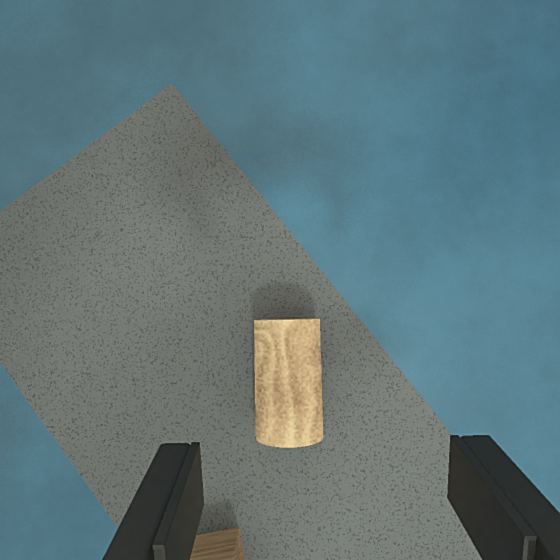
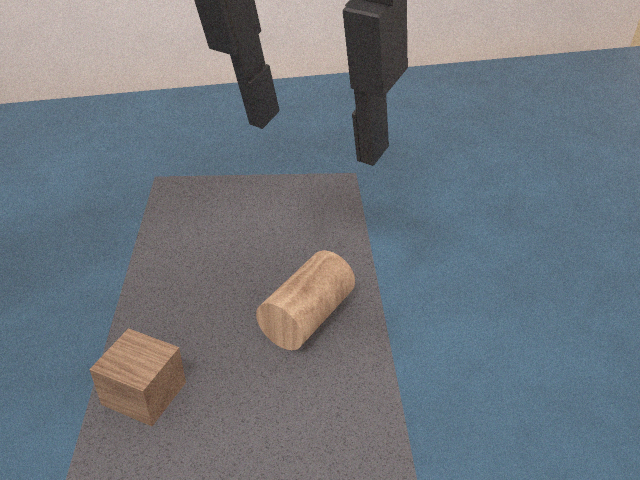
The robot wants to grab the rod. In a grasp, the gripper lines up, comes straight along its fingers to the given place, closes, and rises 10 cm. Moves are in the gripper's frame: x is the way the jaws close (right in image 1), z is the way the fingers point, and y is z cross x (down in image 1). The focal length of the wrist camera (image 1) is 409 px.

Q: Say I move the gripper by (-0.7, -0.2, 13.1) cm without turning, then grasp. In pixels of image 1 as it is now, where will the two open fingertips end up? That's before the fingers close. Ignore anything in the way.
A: (231, 327) and (346, 324)

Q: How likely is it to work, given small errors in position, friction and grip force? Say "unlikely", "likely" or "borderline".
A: unlikely
